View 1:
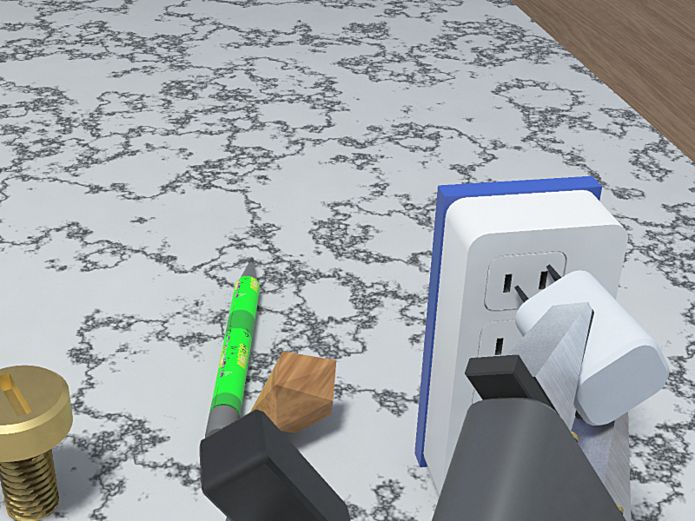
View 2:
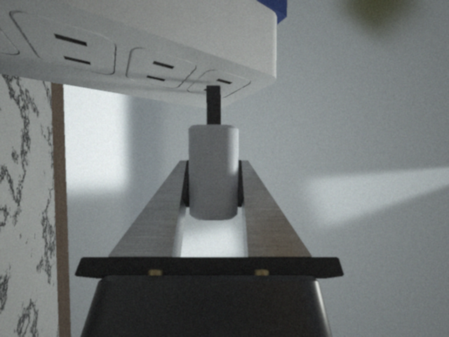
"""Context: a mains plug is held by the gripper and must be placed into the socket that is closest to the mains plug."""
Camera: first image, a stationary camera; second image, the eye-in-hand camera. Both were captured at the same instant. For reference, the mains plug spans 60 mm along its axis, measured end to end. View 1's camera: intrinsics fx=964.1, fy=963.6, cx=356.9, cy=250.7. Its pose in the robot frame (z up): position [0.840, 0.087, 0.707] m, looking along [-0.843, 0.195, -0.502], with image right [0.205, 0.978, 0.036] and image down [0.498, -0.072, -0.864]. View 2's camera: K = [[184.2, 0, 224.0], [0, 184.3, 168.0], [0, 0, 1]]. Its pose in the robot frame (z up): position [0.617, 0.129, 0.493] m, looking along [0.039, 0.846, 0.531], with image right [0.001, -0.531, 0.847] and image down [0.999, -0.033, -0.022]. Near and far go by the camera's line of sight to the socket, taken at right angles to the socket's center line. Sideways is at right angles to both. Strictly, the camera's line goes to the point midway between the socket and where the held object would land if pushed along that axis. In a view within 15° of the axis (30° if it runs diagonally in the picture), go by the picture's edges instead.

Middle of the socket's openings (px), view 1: (525, 281)
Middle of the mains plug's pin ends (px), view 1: (535, 281)
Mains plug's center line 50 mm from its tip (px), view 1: (605, 365)
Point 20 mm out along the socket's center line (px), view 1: (547, 314)
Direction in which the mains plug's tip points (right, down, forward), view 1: [-0.26, -0.47, 0.85]
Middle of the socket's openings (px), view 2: (217, 86)
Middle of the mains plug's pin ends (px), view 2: (214, 90)
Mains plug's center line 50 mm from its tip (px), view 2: (214, 191)
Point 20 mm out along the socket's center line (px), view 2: (217, 129)
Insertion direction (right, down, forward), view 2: [0.00, -1.00, -0.04]
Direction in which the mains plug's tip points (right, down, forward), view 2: [0.00, -0.99, -0.10]
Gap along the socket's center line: 1 mm
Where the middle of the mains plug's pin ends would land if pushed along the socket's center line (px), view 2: (214, 88)
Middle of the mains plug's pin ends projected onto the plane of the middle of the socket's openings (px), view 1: (534, 280)
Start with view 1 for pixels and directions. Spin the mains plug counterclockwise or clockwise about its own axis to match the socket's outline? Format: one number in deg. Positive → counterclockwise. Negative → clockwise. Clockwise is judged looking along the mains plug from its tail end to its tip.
-32
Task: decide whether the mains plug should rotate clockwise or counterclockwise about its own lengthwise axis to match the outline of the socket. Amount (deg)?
Clockwise, 32°
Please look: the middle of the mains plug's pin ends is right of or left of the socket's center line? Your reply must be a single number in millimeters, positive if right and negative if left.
+3
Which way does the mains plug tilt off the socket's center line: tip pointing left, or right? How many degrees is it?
Left, 4°
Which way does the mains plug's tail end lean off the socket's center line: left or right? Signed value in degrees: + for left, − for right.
-4
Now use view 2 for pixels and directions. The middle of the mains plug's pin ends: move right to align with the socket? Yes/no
Yes
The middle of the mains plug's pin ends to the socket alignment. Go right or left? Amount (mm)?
Right, 1 mm
